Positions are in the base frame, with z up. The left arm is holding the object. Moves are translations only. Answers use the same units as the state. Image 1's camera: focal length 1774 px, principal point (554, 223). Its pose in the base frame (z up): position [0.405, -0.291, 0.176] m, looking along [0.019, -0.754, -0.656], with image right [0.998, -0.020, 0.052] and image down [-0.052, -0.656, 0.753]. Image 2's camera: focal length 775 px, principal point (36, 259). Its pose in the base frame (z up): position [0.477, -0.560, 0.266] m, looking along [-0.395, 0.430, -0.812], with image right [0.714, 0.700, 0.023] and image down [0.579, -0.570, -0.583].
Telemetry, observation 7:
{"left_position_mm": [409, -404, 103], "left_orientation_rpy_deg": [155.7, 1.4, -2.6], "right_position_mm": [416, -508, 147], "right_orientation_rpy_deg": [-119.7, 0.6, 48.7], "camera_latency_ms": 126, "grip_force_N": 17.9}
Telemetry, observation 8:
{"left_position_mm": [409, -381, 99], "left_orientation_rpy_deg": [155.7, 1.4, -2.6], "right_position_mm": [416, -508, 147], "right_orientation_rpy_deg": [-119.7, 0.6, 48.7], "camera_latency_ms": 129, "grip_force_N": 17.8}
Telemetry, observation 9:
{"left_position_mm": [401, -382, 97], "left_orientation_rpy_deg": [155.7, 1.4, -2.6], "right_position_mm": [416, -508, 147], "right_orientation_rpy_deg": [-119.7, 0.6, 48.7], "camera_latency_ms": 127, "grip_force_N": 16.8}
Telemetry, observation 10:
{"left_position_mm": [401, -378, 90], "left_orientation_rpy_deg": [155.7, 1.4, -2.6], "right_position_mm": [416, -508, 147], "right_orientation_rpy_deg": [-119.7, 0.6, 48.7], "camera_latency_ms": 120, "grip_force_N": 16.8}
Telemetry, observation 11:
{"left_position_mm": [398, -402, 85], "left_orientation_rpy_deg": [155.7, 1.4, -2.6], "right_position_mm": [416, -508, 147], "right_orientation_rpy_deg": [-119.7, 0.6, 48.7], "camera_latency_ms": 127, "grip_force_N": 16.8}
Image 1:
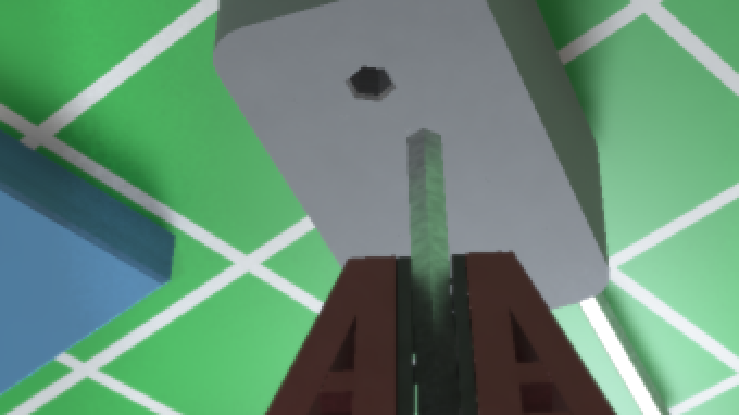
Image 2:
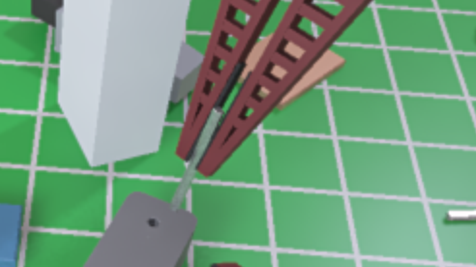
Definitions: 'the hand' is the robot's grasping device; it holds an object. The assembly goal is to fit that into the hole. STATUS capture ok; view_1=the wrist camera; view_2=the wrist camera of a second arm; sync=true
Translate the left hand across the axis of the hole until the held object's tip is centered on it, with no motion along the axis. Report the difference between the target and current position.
[-5, -2, 0]
